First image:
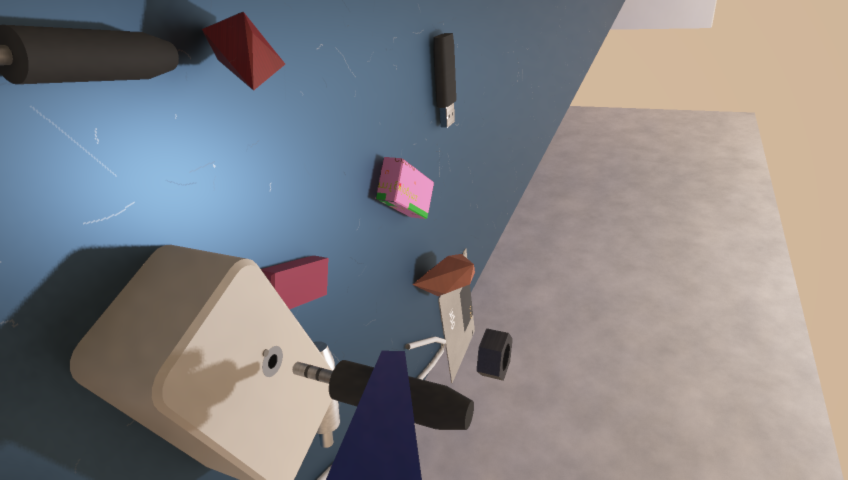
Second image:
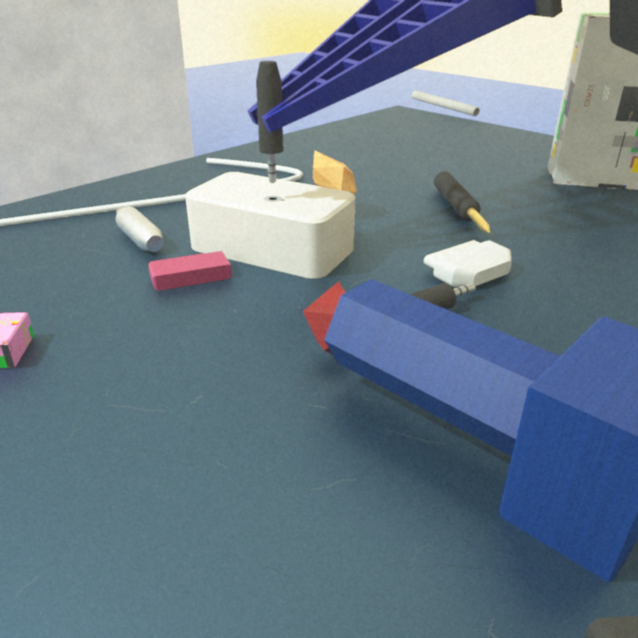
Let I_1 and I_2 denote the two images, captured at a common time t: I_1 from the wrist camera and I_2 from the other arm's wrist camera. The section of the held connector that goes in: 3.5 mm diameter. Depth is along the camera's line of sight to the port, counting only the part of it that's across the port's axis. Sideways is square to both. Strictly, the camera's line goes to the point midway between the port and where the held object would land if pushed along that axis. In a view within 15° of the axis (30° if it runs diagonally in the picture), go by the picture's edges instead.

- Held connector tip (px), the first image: (295, 367)
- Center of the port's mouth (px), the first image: (272, 361)
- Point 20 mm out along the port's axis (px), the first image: (335, 378)
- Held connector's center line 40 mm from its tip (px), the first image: (432, 404)
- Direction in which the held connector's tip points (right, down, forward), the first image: [-0.92, -0.13, 0.38]
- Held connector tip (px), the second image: (272, 182)
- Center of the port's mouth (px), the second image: (273, 198)
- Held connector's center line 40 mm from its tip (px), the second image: (269, 86)
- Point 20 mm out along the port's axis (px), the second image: (271, 154)
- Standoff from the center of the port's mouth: 7 mm
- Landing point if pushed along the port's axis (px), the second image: (273, 198)
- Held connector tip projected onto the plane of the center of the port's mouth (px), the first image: (272, 361)

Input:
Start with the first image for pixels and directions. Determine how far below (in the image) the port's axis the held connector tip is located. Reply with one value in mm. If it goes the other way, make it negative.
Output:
0
